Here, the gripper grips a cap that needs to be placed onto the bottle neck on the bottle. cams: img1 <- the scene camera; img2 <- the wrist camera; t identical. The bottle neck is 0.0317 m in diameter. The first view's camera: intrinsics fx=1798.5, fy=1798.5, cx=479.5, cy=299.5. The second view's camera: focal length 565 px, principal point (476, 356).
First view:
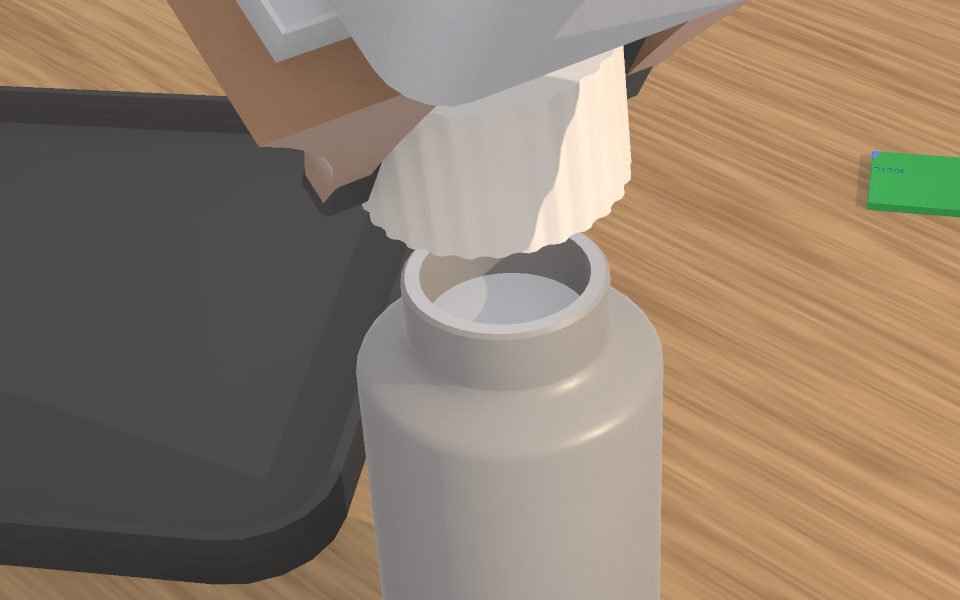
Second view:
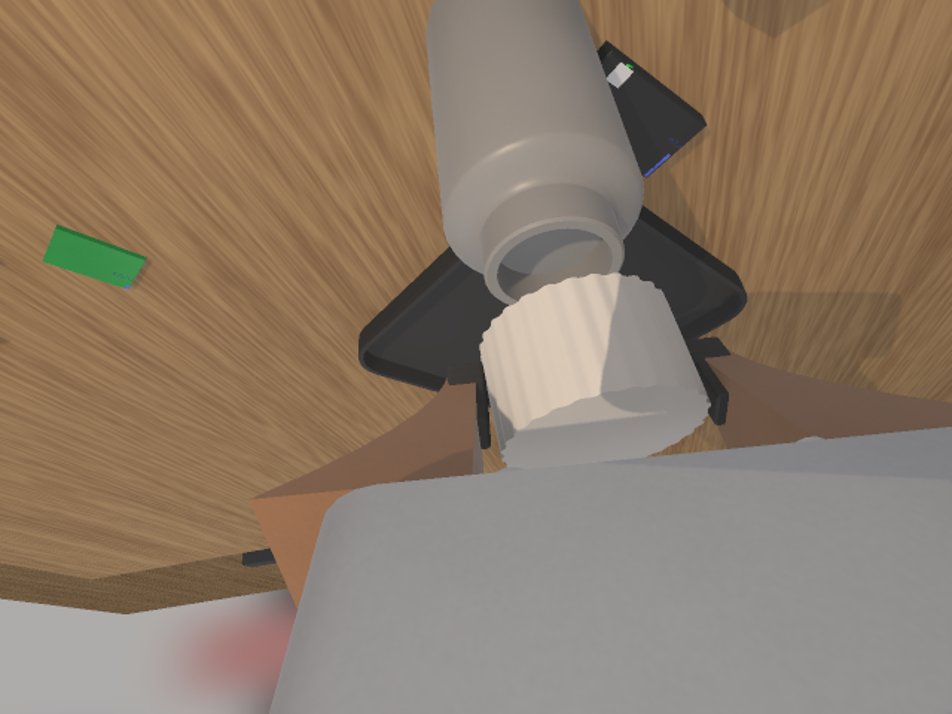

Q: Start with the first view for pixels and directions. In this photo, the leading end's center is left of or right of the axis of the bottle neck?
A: left
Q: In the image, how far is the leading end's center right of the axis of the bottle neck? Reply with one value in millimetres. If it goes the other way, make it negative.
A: -0.7
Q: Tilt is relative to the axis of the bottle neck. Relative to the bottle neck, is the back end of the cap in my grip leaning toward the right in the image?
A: No
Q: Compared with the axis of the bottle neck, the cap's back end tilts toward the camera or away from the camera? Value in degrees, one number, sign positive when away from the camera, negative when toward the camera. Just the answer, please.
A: -2
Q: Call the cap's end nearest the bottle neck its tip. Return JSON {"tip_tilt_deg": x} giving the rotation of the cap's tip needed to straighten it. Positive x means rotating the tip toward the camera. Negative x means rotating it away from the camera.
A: {"tip_tilt_deg": 2}
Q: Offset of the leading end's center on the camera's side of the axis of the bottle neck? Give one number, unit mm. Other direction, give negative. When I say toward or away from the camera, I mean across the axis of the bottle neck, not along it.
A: +0.5
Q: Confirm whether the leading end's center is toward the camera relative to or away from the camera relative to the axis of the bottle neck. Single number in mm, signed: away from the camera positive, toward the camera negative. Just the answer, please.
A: -0.5
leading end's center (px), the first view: (495, 175)
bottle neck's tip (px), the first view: (504, 271)
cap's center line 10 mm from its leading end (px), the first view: (487, 117)
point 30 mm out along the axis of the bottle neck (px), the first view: (496, 99)
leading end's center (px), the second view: (572, 335)
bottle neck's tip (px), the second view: (554, 270)
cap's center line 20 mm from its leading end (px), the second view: (599, 421)
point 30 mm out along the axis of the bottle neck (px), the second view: (580, 387)
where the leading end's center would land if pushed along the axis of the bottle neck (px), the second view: (558, 269)
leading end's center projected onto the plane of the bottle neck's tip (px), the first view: (500, 273)
